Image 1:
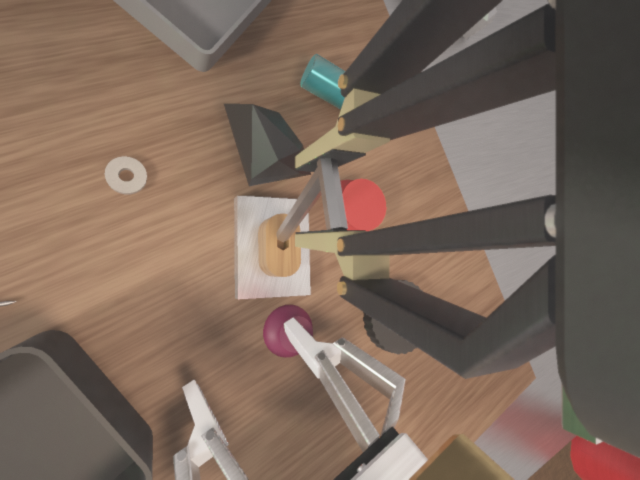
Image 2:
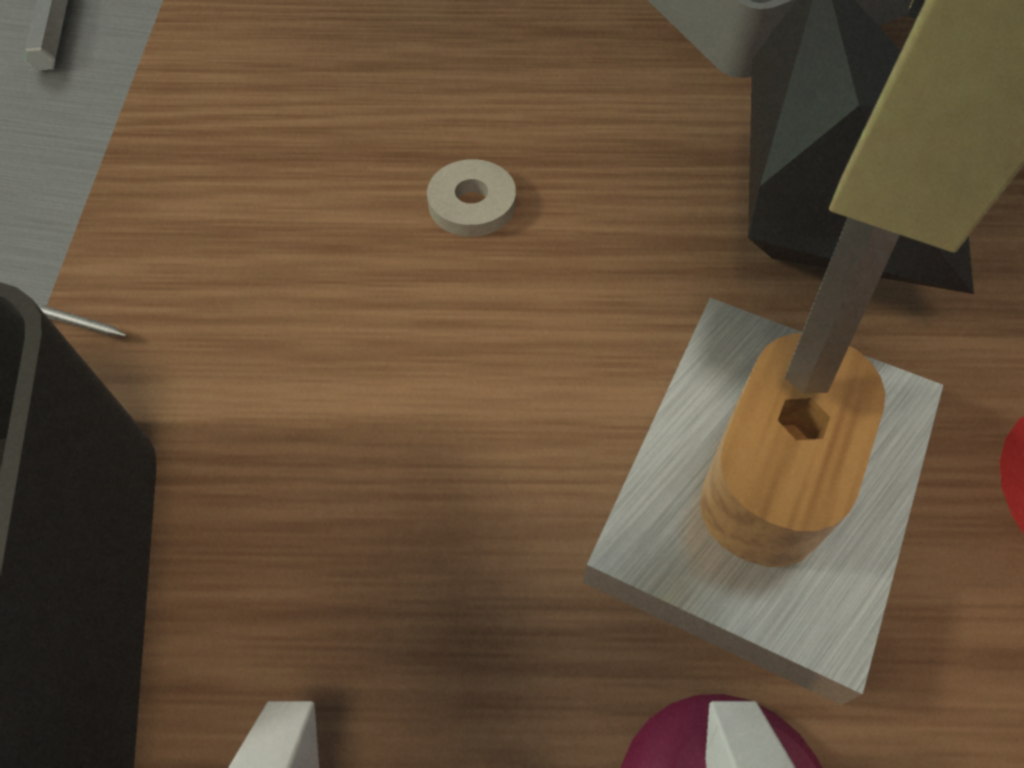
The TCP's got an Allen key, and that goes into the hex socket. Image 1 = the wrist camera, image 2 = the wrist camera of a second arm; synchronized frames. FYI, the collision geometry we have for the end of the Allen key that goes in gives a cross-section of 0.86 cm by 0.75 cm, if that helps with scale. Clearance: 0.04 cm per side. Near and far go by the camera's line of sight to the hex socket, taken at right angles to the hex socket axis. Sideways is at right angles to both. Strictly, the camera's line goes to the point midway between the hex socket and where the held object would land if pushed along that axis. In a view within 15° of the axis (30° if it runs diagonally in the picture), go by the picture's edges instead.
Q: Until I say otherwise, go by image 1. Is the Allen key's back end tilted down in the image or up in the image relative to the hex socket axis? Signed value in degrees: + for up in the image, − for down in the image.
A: +16

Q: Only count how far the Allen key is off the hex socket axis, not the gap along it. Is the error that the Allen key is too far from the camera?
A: No
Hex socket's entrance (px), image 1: (283, 243)
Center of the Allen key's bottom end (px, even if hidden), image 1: (282, 236)
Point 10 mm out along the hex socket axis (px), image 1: (288, 242)
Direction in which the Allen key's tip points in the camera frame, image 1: [-0.34, 0.34, 0.88]
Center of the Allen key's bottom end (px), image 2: (807, 380)
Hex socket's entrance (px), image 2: (803, 418)
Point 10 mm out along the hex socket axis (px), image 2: (822, 390)
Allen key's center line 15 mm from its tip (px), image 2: (836, 313)
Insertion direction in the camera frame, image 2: [0.00, 0.51, 0.86]
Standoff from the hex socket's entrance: 0.0056 m
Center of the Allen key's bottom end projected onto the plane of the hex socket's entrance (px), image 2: (797, 396)
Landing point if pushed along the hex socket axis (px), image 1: (279, 236)
